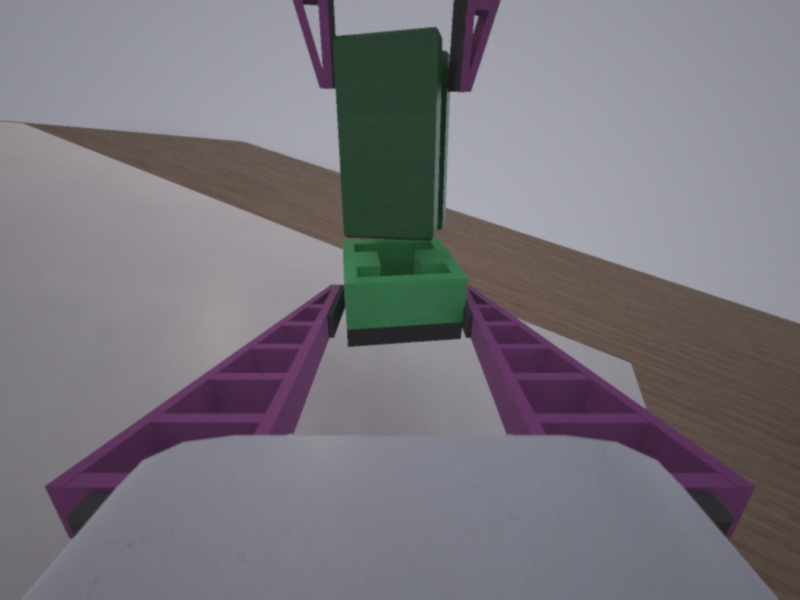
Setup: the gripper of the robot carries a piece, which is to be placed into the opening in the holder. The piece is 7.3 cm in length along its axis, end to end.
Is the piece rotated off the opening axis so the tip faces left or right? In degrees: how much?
1.4° right
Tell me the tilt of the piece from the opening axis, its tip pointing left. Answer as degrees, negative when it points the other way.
-1.4
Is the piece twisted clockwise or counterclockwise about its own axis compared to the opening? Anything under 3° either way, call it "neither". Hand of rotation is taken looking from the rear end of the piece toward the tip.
Clockwise
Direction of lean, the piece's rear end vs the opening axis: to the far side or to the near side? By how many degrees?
8.4° to the far side
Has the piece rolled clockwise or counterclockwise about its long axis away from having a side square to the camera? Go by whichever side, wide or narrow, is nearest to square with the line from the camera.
Clockwise
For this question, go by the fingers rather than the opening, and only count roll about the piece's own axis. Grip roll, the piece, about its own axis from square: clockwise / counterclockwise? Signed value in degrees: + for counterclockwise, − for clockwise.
-24.4
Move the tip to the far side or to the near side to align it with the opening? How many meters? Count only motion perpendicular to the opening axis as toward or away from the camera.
0.0091 m to the near side
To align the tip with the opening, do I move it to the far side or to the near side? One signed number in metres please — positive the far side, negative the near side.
-0.0091
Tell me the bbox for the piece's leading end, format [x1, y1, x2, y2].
[350, 225, 441, 240]
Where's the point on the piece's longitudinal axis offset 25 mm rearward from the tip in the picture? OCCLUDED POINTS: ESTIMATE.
[398, 175]
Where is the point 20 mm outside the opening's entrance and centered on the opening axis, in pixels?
[399, 213]
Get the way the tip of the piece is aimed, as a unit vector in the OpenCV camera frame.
[0.01, 0.94, 0.34]
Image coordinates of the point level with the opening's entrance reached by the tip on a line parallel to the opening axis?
[398, 250]
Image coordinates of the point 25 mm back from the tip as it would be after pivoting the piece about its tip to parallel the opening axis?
[399, 175]
